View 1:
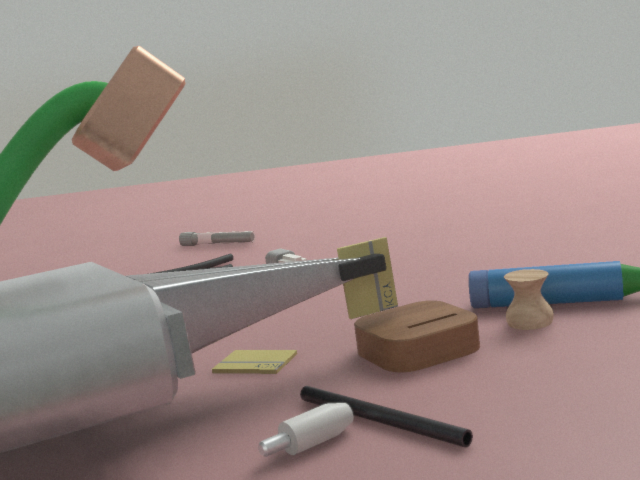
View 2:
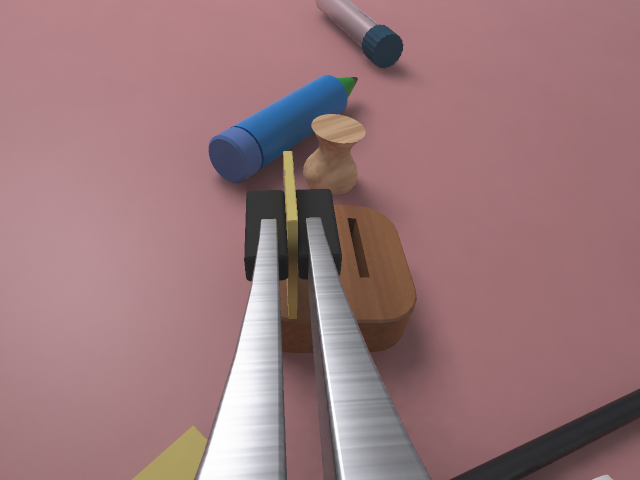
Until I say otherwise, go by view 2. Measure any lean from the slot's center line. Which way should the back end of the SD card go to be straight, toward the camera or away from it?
Away from the camera, by 2°.

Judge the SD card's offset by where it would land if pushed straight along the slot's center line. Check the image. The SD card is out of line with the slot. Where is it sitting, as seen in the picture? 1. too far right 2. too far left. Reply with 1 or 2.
2

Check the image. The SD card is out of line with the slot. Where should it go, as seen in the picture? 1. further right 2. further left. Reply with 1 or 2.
1

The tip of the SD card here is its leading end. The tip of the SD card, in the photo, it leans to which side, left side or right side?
right

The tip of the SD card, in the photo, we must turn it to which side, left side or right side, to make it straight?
left

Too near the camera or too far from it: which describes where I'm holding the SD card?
Too near the camera.

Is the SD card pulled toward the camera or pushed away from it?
pulled
